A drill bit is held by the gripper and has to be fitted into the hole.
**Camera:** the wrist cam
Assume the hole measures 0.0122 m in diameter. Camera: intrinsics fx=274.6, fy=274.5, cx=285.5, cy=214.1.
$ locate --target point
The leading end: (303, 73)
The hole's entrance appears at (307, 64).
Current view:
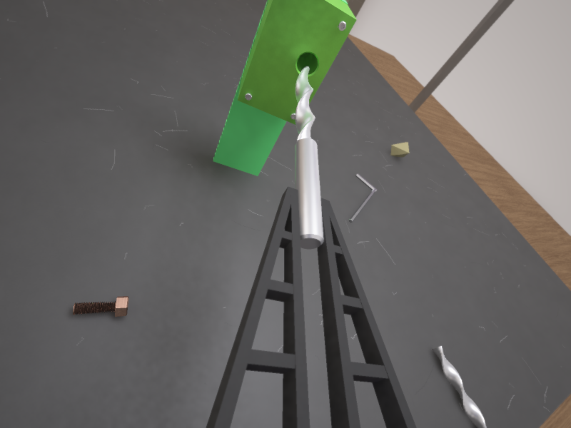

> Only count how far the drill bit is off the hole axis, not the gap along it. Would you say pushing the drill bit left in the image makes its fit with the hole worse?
Yes
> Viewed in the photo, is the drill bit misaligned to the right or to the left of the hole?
Left
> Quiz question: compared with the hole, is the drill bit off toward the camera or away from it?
Away from it
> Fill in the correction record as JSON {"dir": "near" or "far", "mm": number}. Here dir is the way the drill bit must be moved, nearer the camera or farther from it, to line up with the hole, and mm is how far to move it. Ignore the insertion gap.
{"dir": "near", "mm": 3.4}
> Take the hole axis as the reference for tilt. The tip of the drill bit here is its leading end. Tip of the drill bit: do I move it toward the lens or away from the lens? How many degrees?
Away from the lens, 4.6°
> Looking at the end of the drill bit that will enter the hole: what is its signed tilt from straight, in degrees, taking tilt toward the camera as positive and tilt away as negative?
4.6°
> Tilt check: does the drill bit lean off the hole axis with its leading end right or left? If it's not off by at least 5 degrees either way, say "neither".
neither
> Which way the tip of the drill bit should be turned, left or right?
It should be turned to the left.
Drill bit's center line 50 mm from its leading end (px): (305, 128)
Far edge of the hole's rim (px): (308, 75)
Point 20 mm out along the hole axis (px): (310, 79)
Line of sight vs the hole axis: 21.5 degrees
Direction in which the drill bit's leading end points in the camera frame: [0.02, -0.82, 0.58]
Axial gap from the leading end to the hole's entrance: 3.0 mm
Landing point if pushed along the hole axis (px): (303, 71)
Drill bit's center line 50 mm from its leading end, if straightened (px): (310, 119)
